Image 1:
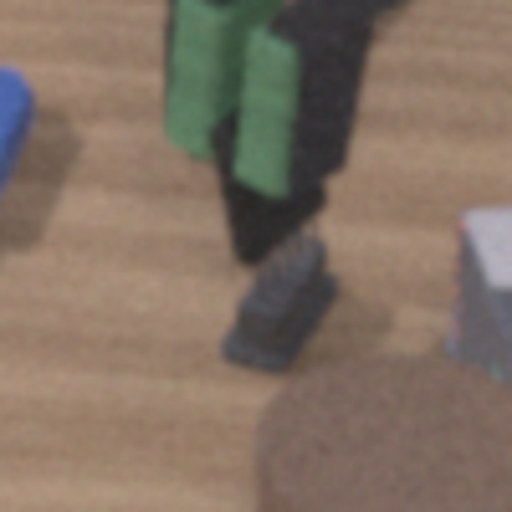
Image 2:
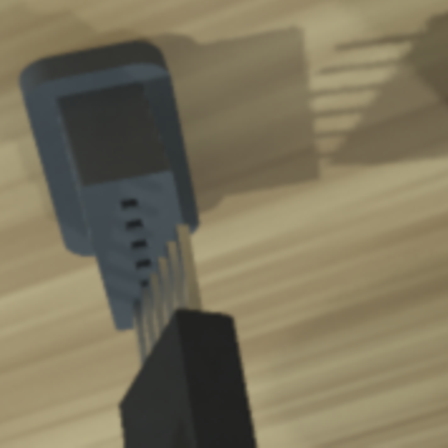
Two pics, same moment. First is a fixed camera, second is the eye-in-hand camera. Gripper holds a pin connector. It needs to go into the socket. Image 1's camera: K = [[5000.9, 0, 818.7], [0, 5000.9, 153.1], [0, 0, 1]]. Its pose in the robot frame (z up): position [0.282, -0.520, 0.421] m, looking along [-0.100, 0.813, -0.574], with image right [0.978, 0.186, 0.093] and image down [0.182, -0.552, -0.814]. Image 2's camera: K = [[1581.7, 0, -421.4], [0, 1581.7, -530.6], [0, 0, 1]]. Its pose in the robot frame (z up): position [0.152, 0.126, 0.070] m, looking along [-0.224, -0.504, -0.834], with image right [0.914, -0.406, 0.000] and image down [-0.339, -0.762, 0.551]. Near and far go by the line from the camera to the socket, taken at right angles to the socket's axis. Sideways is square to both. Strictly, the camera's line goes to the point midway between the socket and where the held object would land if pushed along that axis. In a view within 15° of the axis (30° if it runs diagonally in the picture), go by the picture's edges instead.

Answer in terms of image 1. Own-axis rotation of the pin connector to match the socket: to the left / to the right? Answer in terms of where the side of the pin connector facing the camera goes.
right
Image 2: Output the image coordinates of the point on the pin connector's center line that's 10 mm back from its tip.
(183, 430)
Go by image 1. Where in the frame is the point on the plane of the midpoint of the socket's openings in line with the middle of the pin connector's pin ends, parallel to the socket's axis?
(288, 274)
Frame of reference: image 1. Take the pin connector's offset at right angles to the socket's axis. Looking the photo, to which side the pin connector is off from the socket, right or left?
Right
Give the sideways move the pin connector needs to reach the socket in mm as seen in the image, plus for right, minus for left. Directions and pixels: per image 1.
-0.8 mm
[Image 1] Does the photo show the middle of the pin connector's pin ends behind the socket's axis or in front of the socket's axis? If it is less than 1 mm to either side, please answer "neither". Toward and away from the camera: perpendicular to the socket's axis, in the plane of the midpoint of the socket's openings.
neither
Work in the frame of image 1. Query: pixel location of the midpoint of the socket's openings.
(282, 273)
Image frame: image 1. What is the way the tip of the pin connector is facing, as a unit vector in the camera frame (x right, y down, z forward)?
[0.08, 0.79, 0.61]
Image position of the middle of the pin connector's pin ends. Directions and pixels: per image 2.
(158, 267)
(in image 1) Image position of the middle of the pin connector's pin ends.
(288, 267)
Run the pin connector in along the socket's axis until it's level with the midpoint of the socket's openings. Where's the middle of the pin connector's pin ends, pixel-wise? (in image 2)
(153, 252)
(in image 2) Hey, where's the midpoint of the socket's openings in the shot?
(142, 255)
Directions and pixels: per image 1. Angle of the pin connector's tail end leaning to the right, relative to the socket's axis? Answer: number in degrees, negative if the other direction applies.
-10.1
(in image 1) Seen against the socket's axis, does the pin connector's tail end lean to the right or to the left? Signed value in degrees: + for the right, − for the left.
-10.1
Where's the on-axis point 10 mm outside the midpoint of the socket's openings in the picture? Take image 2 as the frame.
(189, 406)
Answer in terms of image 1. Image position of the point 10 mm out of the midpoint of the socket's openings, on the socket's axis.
(284, 214)
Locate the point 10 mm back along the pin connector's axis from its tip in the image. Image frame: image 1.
(277, 210)
